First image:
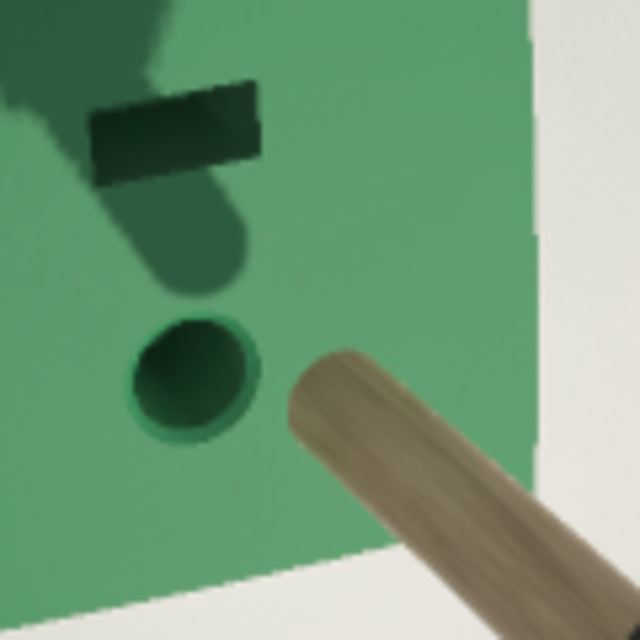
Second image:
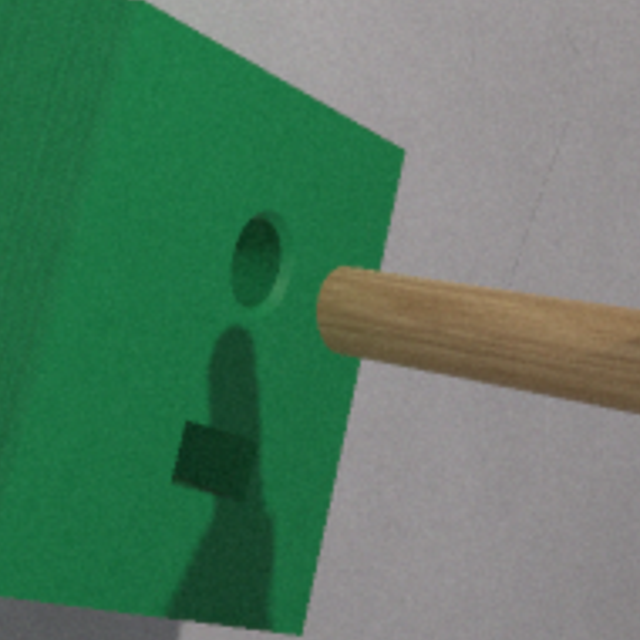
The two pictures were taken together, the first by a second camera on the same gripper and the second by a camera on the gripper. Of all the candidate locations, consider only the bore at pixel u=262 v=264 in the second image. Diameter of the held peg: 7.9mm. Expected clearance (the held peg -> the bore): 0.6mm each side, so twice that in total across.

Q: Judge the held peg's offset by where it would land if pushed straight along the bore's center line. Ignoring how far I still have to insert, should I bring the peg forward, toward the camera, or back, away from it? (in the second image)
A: I should bring it back.

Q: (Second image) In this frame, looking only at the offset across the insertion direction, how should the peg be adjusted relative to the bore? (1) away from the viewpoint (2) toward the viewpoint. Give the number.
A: 1

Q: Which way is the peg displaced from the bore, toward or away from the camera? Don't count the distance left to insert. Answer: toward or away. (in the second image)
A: toward

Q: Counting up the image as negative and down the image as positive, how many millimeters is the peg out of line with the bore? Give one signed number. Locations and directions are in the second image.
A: +2.3 mm

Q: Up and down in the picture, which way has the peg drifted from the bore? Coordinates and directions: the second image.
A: Down

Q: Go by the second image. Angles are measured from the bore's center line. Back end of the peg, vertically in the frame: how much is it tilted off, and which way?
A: 4°, up

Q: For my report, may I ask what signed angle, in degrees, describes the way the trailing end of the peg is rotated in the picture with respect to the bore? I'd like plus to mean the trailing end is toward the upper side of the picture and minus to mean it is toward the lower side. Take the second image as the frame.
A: +4°

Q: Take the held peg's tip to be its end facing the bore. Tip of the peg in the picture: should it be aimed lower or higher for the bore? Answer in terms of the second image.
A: higher

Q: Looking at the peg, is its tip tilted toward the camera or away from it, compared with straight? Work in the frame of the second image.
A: away
